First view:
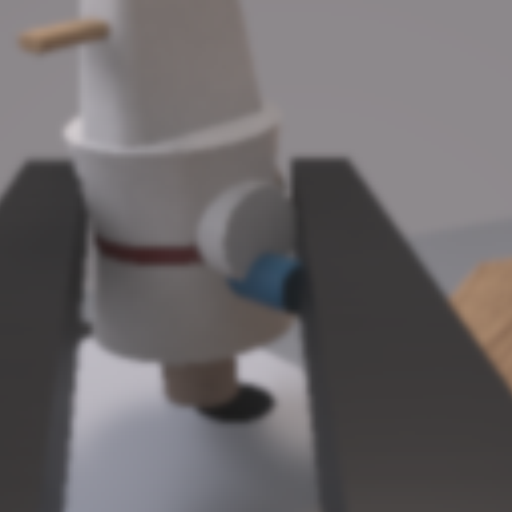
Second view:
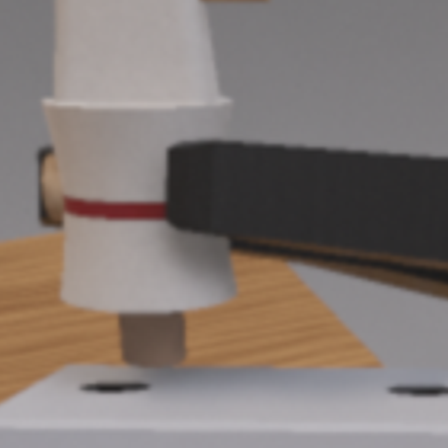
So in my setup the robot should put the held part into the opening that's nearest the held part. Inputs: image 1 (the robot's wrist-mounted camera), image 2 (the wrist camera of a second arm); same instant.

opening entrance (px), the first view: (234, 402)
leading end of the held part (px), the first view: (201, 392)
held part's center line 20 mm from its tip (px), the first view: (177, 157)
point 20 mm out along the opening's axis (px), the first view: (234, 183)
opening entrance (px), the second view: (115, 387)
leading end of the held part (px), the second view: (154, 359)
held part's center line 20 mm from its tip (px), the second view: (140, 135)
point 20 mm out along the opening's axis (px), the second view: (102, 166)
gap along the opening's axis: 2.6 mm
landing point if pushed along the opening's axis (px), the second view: (155, 387)
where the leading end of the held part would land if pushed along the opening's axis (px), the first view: (202, 419)
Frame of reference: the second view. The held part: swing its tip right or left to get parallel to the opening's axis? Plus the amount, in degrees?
1° left
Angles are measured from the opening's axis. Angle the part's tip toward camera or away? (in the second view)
toward
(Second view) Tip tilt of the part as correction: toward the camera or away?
As correction, the tip should be tilted 7° toward the camera.
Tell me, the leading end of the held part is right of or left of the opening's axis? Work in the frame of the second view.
right
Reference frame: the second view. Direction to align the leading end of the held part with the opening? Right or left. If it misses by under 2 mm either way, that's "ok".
left
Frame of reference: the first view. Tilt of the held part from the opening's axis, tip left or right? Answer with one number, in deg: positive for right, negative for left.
5
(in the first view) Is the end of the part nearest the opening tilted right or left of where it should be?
right
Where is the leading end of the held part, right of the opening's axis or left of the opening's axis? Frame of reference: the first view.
left
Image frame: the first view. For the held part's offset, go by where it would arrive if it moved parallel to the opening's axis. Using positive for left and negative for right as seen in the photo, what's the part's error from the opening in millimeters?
+2.7 mm
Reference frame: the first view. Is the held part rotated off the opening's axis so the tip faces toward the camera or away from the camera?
toward
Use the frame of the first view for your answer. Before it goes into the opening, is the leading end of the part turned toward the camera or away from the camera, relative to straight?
toward
